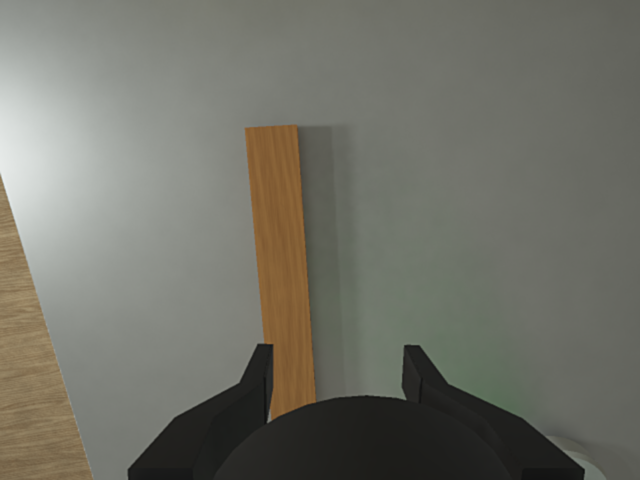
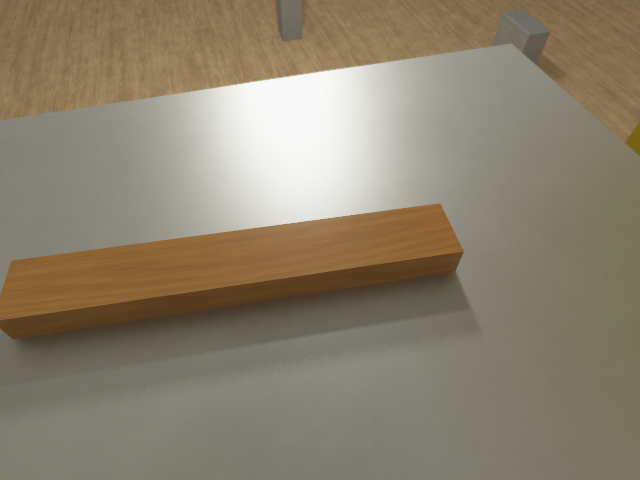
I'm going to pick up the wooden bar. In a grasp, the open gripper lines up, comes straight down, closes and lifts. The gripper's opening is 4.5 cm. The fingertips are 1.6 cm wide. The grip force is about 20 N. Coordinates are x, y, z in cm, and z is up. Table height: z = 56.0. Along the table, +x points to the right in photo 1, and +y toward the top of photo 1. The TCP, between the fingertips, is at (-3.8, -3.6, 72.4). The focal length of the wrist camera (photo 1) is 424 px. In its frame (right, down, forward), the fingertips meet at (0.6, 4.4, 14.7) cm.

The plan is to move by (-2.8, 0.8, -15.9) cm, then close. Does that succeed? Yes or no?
Yes

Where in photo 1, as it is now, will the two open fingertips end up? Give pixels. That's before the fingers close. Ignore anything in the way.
(253, 247) and (316, 248)

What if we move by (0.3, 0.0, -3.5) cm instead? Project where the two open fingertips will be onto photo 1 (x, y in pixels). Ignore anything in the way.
(286, 325) and (391, 326)

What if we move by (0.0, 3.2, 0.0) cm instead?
(271, 275) and (406, 277)
